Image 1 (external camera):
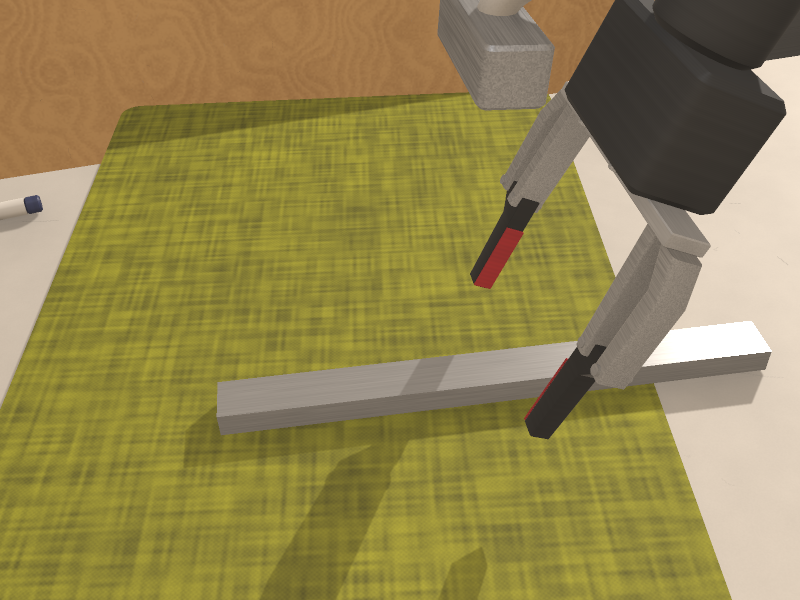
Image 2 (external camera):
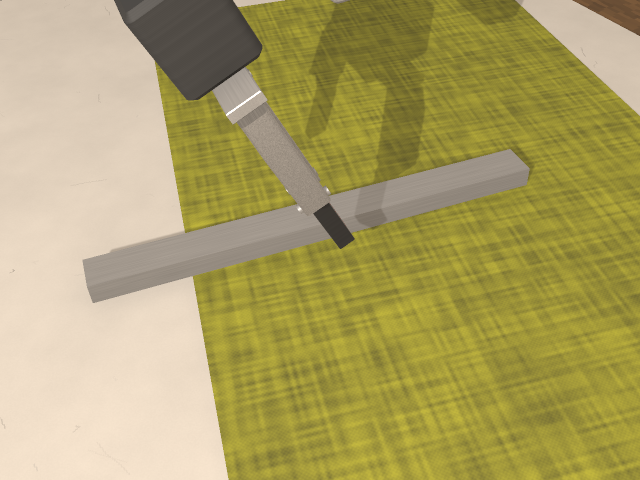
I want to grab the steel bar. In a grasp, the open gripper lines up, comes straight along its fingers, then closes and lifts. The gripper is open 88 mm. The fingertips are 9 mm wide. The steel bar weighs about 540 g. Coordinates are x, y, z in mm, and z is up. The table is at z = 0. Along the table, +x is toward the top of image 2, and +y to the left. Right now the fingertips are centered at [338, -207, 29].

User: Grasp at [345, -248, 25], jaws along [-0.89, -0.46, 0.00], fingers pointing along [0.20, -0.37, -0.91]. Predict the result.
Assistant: The fingers miss it, and close on air.
